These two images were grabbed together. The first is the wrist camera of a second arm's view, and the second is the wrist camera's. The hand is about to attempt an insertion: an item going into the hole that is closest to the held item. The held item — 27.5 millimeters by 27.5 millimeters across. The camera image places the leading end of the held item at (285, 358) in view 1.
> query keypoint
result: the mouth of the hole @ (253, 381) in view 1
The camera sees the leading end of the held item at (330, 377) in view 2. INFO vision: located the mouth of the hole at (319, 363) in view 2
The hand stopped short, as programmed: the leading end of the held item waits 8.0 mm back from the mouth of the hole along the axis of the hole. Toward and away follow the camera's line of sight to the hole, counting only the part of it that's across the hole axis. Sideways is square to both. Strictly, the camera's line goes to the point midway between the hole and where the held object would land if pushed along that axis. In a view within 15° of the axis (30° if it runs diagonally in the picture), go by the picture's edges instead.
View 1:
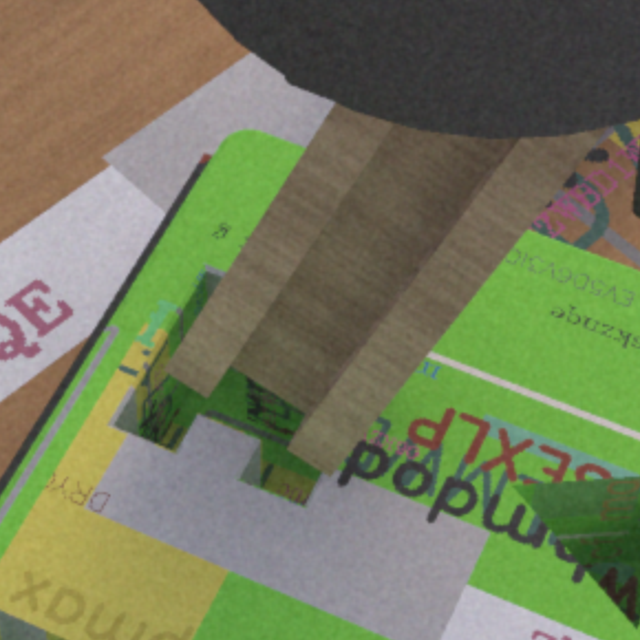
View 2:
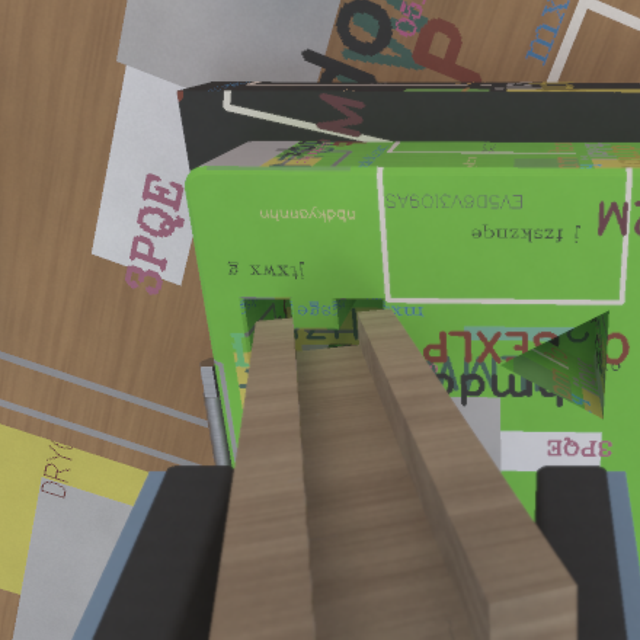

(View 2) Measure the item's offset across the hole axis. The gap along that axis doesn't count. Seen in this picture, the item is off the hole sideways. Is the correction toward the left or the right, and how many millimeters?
Toward the left, 4 mm
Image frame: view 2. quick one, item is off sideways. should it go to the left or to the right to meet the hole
to the left
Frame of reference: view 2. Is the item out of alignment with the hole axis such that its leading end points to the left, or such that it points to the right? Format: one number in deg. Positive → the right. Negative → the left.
-11
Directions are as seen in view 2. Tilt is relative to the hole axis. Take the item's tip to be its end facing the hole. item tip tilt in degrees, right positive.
-11
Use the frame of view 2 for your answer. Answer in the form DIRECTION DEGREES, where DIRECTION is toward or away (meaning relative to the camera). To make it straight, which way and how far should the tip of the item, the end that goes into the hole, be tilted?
toward 19
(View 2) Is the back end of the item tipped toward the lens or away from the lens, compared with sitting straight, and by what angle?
Toward the lens, 19°
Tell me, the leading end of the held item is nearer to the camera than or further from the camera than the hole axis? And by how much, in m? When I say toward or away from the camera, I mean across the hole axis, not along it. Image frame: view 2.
0.003 m nearer
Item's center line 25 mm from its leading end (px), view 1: (354, 260)
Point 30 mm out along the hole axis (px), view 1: (253, 261)
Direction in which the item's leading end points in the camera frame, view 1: [-0.37, 0.59, 0.72]
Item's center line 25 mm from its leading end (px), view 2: (339, 419)
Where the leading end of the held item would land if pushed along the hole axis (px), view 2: (339, 360)
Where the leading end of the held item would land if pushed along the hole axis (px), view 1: (284, 388)
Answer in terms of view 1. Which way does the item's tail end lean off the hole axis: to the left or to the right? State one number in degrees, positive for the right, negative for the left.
+21
